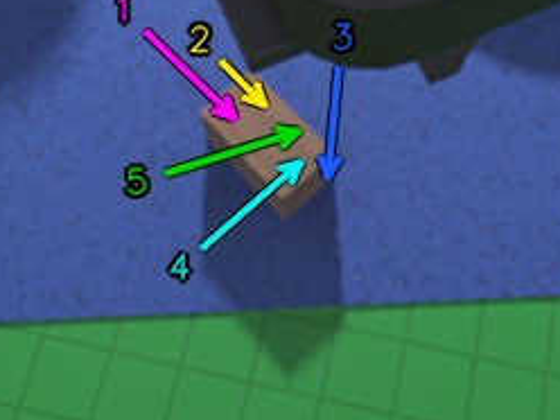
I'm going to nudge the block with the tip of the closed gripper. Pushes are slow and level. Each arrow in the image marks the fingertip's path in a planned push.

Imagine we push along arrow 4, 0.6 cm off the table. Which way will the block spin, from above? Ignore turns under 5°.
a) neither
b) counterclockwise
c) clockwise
b
